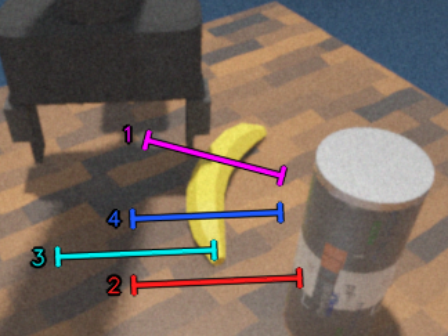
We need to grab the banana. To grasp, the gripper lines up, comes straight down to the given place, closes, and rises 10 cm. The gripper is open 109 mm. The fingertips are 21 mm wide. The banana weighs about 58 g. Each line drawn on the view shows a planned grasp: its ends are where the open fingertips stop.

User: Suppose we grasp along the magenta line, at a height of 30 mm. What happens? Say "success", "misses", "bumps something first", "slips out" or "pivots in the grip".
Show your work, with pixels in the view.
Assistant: Open fingertips: (146, 140) and (281, 175)
Way in: clear.
Between the pads: nothing. They close 6 mm short of it.
Answer: misses
